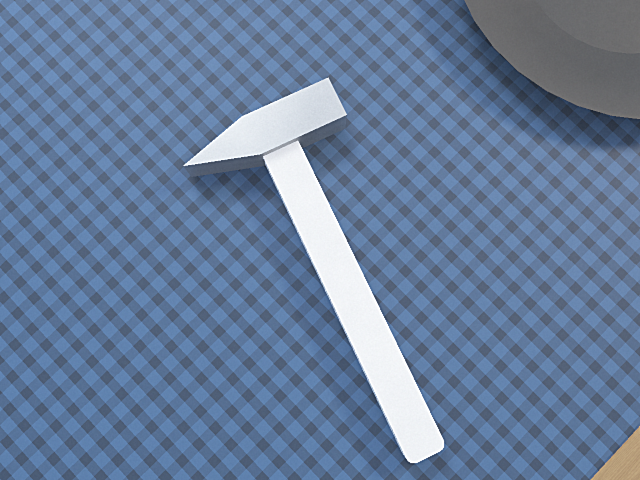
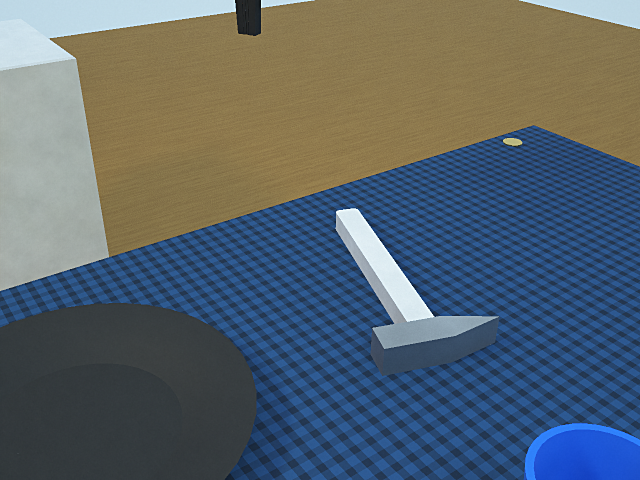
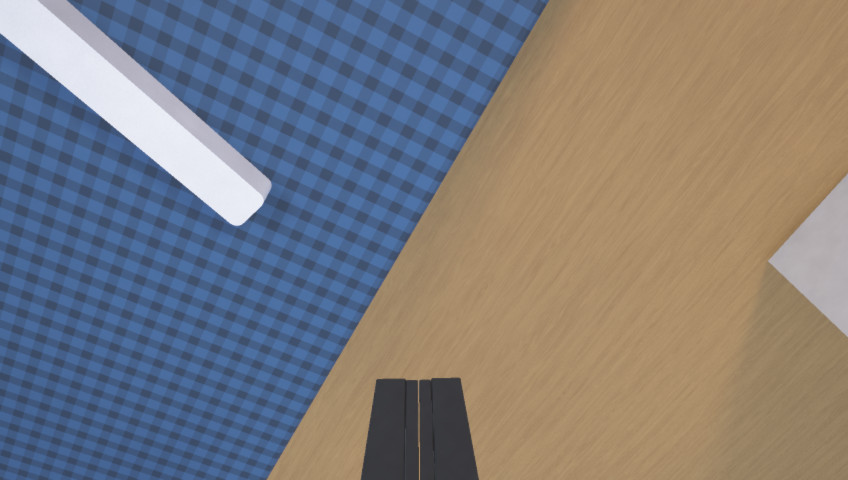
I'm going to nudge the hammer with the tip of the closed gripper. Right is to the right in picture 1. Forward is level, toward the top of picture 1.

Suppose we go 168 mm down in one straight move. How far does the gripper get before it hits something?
All the way
